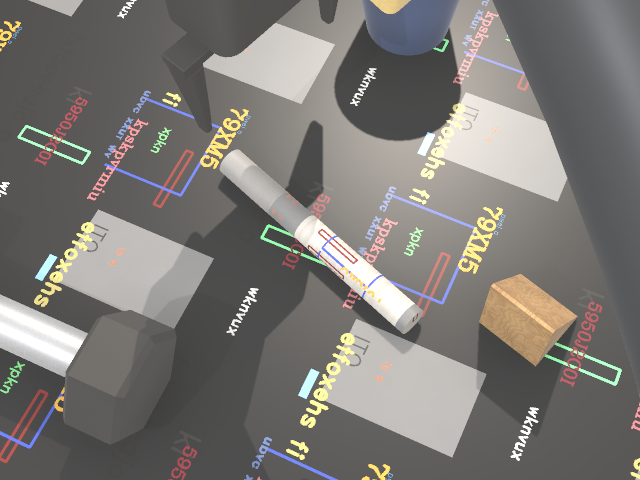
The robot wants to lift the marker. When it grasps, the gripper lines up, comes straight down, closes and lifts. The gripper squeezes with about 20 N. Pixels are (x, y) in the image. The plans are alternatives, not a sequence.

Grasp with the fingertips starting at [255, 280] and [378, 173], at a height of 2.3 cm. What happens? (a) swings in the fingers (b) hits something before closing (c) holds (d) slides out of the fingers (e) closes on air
e

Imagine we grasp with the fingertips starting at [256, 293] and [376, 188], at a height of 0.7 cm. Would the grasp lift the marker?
Yes

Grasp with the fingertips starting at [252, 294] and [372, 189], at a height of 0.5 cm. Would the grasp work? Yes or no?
Yes
